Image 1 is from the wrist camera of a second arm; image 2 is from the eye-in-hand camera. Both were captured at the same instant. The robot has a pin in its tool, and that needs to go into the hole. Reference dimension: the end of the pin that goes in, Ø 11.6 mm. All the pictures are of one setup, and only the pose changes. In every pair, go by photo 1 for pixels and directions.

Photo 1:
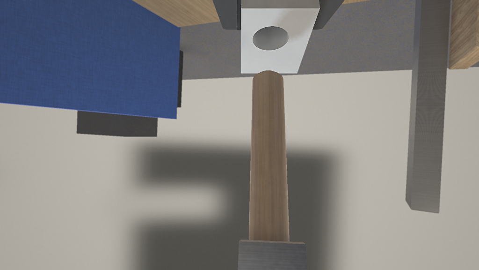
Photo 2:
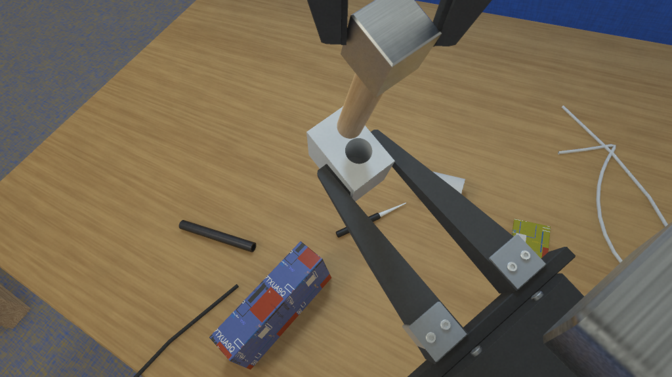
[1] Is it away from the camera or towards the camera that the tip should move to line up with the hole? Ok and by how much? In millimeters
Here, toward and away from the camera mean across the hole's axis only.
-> 8.9 mm towards
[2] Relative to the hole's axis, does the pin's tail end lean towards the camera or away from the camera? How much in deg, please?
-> 6 degrees towards
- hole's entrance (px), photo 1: [270, 39]

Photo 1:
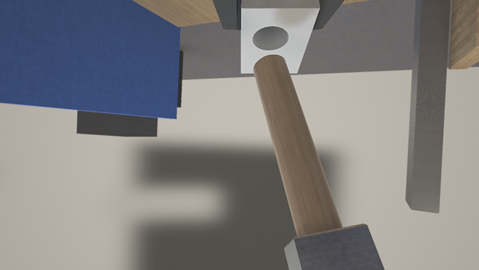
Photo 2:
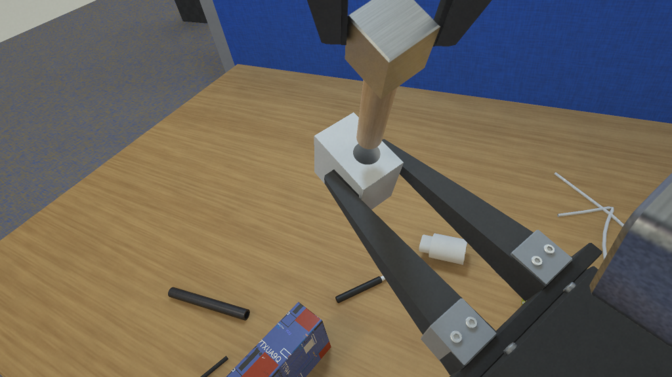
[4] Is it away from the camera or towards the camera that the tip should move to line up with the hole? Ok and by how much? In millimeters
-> 1.1 mm towards
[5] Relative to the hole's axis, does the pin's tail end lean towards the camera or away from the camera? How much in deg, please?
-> 7 degrees towards
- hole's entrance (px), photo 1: [270, 39]
